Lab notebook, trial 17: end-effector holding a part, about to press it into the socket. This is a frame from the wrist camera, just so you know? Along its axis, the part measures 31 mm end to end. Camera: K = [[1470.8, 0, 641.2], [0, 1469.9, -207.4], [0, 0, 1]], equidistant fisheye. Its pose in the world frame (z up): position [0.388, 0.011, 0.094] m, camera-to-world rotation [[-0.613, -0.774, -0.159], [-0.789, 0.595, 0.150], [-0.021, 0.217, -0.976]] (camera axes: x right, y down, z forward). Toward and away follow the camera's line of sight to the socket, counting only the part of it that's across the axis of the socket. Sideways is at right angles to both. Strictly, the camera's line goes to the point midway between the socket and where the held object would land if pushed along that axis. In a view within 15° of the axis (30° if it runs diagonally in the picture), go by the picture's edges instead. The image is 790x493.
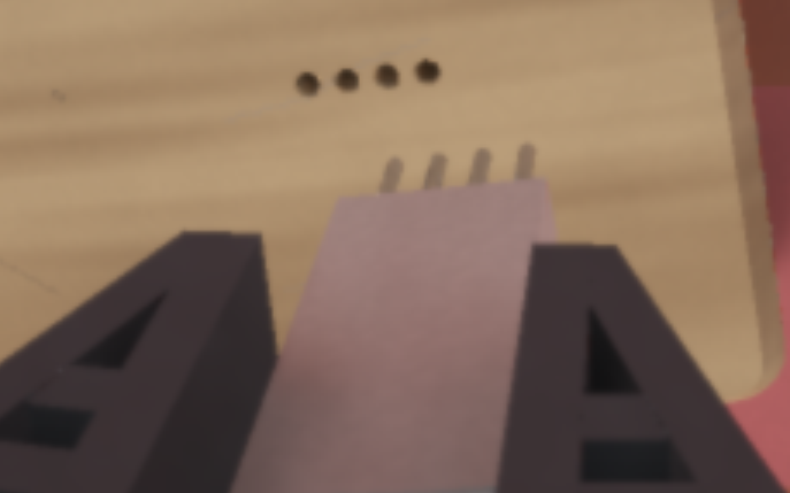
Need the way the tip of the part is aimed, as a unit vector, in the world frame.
[0.04, 0.00, -1.00]
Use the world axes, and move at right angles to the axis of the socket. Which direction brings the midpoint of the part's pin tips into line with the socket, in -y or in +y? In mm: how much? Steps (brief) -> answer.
Move right ≈ -6.8 mm, along [-0.87, -0.50, 0.00]
Move away from the camera ≈ 0.9 mm, along [-0.50, 0.87, 0.00]
y: -6.8 × -0.5 + 0.9 × 0.87 = 4.2 mm
Answer: 4.2 mm +y
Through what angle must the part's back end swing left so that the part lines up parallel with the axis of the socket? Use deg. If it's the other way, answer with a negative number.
+2
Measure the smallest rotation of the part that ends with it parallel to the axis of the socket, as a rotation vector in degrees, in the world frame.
[0, 2, 0]
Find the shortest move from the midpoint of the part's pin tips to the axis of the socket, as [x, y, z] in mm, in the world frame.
[5.5, 4.2, 0.0]
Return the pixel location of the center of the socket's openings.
(367, 78)
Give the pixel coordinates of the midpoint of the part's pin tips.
(460, 158)
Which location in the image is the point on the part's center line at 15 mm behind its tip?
(426, 306)
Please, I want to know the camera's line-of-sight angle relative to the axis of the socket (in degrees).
26
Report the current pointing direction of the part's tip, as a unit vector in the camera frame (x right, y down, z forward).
[0.00, -0.25, 0.97]
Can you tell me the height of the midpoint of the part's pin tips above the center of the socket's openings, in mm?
6.9
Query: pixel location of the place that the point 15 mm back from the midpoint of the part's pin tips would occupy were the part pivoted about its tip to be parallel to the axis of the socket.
(419, 298)
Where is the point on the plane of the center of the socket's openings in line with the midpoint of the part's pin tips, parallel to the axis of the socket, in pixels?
(476, 107)
